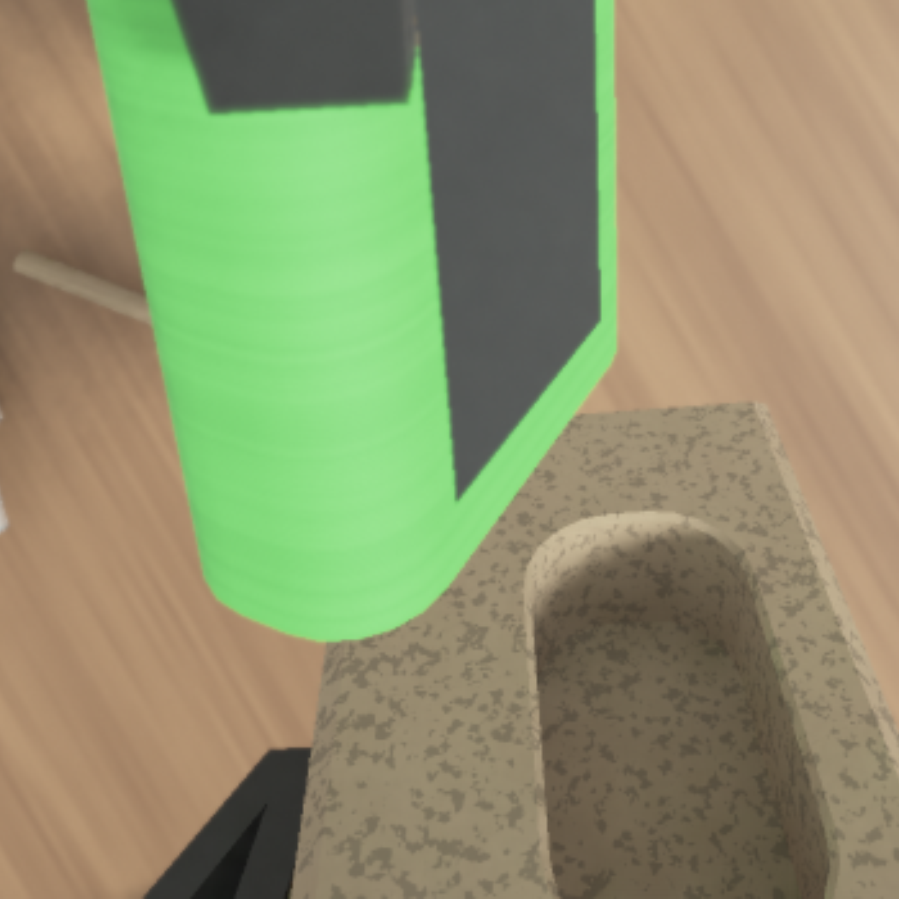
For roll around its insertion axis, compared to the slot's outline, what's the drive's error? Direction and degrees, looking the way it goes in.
Clockwise 30°
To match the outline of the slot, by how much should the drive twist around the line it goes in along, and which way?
Anticlockwise, 30°.
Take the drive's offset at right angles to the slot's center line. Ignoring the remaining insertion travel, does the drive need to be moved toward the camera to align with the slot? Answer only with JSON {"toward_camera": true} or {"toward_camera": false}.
{"toward_camera": false}
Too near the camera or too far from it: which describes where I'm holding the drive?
Too near the camera.
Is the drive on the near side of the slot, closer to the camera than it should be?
Yes
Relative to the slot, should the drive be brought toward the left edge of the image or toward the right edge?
It should be brought toward the right edge.
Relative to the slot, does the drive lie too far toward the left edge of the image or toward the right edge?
It lies too far toward the left edge.
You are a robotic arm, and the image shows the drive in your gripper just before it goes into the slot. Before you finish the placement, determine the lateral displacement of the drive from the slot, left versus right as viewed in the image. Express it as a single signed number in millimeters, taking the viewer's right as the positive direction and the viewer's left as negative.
-14.0 mm
